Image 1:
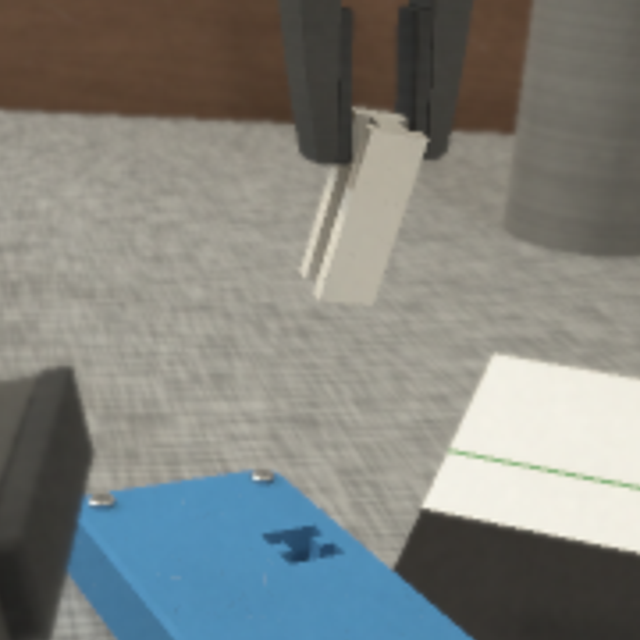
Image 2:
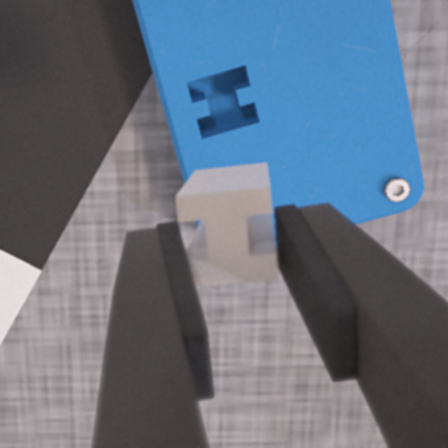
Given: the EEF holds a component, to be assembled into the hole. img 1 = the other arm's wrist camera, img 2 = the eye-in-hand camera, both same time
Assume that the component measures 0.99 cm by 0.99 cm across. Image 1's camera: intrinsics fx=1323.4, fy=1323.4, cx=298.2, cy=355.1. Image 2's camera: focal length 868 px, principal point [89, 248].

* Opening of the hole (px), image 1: [302, 544]
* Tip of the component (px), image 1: [336, 288]
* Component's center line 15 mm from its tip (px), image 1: [361, 207]
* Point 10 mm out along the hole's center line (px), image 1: [307, 492]
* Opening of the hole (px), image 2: [223, 102]
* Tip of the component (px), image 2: [234, 201]
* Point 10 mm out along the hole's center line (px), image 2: [228, 114]
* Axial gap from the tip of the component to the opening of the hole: 45.3 mm
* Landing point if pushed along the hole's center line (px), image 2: [208, 128]
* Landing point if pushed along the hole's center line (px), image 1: [310, 530]
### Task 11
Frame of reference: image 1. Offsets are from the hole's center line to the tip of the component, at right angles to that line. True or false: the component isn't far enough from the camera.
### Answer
False
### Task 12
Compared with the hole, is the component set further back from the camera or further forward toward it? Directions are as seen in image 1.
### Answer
Further back
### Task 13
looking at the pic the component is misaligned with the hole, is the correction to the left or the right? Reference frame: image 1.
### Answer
to the left
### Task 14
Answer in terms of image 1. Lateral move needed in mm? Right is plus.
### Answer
-1.2 mm
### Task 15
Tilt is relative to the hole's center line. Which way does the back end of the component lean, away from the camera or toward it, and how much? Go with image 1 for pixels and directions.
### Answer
Toward the camera, 7.7 degrees.
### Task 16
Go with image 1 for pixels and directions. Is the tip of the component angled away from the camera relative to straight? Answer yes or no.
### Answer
yes
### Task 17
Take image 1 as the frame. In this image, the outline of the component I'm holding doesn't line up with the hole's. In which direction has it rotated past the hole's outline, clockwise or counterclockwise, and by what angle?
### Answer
Clockwise, 8.9°.
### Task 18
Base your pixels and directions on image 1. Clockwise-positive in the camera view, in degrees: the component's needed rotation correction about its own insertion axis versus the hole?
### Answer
-8.9°
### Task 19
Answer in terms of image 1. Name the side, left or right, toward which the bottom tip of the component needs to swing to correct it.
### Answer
right
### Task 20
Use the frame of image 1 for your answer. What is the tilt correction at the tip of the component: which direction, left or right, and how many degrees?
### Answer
Right, 10.5°
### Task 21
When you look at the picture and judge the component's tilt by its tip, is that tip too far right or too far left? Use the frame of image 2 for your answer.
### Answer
The tip is too far right.
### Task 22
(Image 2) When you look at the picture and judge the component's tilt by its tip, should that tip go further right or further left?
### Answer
The tip should go further left.
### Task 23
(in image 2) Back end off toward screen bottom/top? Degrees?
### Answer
Toward screen top, 10.1°
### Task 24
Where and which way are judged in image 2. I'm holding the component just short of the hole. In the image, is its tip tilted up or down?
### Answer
Down
